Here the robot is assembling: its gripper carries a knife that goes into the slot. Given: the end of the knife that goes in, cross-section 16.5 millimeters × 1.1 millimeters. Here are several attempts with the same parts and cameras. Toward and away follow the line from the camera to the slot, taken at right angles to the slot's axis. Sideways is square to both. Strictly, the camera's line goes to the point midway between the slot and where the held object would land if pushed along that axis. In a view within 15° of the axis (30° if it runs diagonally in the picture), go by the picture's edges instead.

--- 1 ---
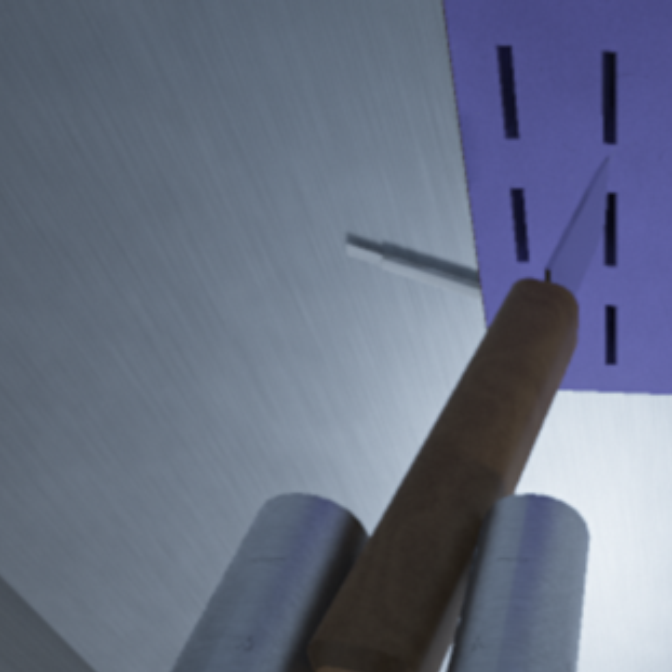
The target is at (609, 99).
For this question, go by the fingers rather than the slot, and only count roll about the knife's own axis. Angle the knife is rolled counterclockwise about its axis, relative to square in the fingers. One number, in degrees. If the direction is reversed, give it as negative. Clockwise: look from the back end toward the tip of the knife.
-8

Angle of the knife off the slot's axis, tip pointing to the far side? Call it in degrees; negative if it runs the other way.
-5

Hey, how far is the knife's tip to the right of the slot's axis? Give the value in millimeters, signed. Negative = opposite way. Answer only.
2.3

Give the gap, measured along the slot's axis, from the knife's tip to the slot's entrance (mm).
28.1

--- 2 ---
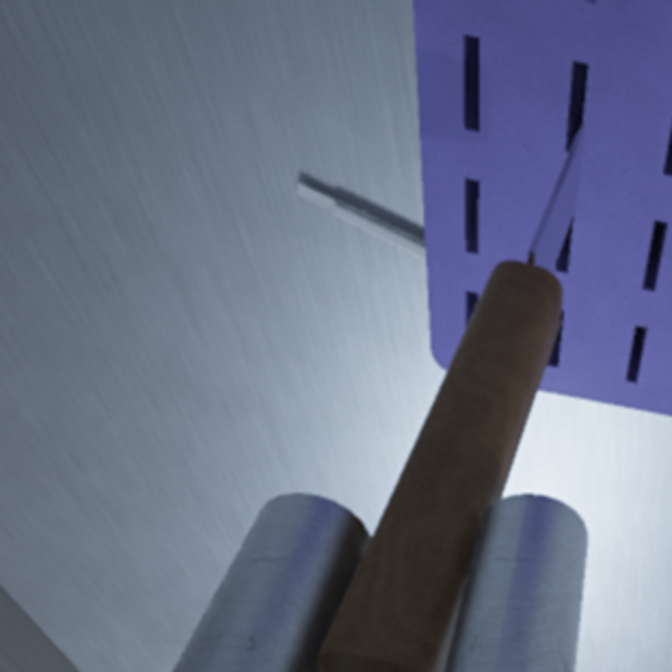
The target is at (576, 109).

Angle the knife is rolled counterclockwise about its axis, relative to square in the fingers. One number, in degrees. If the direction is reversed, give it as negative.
-12

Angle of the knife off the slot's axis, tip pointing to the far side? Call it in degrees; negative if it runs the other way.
-5

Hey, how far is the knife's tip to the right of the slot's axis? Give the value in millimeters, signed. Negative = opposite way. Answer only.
4.3

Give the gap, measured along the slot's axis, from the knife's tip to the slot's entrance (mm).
20.6

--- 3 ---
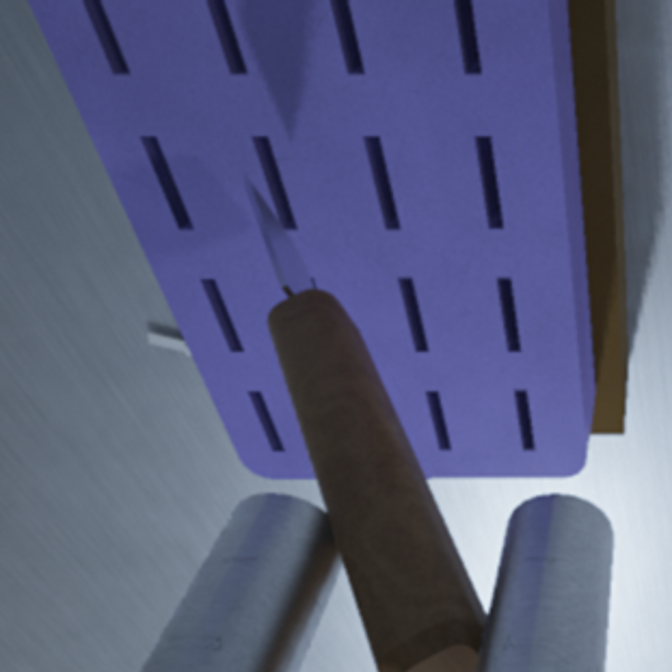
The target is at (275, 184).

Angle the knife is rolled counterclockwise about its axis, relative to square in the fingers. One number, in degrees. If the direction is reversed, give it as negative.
14

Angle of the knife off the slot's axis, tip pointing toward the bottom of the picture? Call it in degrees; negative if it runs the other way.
-6

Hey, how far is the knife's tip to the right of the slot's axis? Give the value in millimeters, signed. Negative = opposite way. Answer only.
3.0

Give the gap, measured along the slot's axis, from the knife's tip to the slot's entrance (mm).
12.8

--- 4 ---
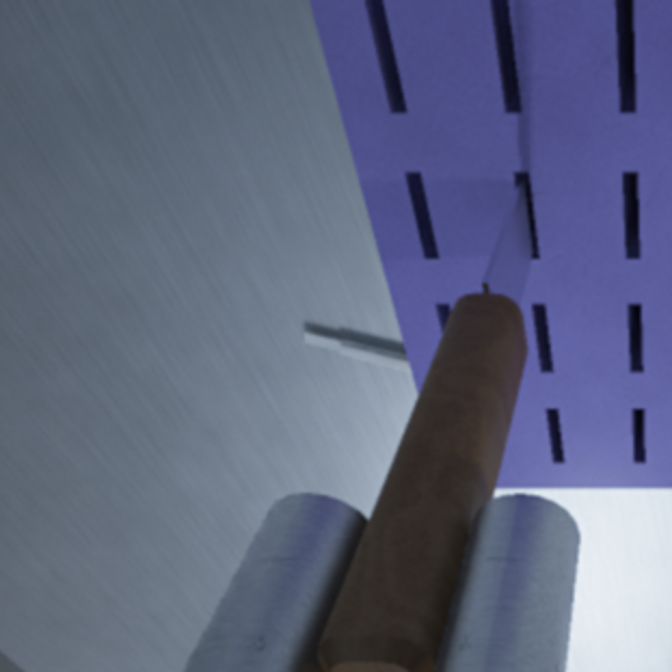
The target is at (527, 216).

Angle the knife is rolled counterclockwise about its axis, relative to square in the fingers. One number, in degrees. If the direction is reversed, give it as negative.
0

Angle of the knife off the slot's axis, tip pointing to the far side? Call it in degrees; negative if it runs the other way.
0

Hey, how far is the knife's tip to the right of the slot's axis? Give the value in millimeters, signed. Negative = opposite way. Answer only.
0.0

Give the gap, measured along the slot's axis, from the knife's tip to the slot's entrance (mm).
0.5

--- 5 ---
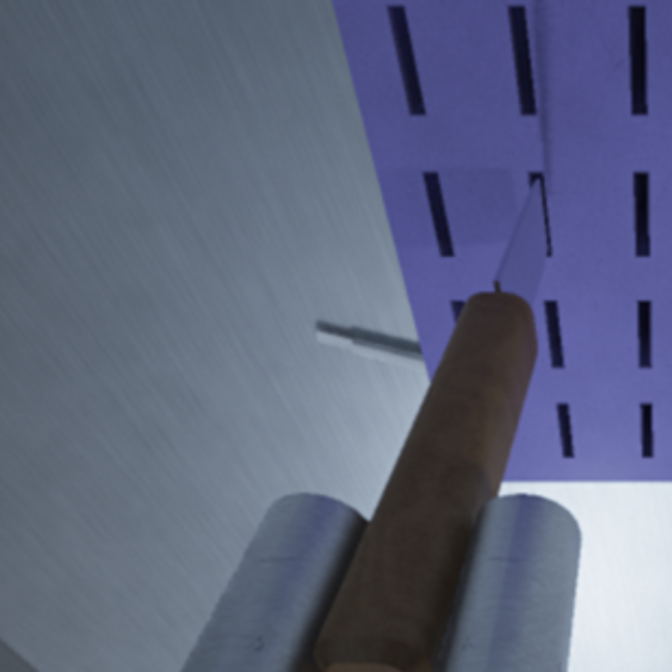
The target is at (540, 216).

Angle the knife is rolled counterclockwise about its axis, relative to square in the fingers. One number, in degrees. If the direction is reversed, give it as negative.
0

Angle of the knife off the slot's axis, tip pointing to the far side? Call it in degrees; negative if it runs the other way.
-1

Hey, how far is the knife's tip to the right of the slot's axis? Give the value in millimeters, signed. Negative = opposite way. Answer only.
0.4

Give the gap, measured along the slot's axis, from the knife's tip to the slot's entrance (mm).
6.2

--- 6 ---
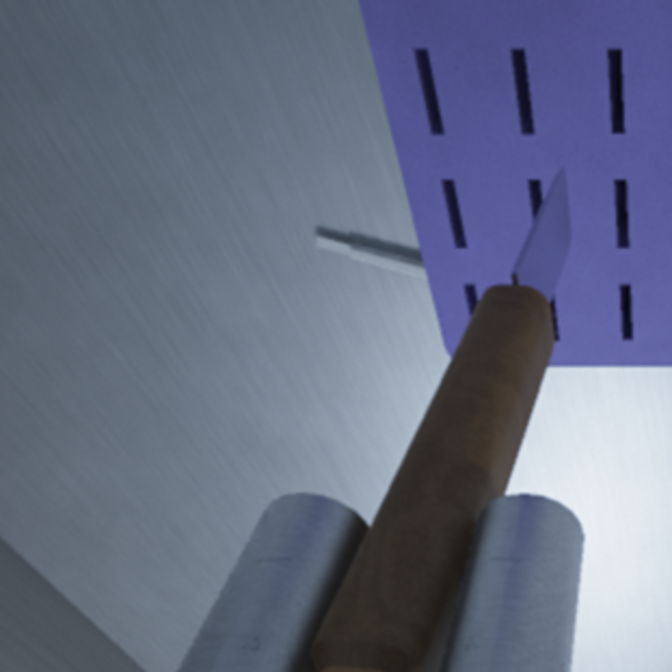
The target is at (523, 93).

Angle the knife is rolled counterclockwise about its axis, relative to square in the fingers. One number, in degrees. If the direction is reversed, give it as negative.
0

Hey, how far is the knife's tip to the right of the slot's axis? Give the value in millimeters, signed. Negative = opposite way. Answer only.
16.1

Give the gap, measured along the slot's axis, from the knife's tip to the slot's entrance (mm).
44.6
